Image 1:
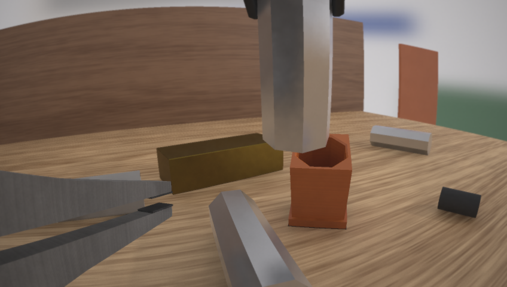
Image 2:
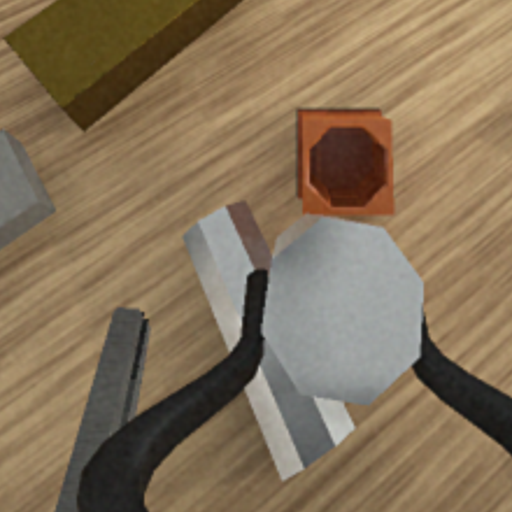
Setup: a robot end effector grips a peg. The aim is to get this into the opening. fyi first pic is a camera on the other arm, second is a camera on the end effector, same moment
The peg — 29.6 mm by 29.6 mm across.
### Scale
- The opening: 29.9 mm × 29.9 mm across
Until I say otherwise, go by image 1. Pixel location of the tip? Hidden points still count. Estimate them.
[296, 137]
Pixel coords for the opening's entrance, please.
[321, 149]
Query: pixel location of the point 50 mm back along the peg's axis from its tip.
[296, 29]
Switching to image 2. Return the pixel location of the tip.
[318, 263]
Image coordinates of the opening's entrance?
[347, 166]
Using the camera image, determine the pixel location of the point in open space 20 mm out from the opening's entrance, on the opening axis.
[351, 174]
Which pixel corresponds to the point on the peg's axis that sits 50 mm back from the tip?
[329, 281]
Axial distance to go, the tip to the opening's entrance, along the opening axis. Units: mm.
27.5 mm
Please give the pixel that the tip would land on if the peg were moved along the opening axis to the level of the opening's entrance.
[316, 242]
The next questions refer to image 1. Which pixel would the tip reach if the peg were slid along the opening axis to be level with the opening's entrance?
[297, 180]
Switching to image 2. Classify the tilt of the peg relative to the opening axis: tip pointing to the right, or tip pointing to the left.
Left
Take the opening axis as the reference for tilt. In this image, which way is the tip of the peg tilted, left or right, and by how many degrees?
Left, 1.7 degrees
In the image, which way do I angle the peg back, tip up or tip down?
Tip up
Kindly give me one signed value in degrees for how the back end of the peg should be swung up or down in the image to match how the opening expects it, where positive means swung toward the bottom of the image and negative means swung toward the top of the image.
+10.7°
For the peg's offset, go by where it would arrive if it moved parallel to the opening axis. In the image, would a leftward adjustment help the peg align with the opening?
No
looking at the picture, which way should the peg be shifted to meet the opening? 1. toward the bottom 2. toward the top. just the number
2
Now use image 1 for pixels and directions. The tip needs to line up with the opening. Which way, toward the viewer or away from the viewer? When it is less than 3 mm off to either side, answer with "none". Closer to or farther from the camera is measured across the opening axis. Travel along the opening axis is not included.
Away
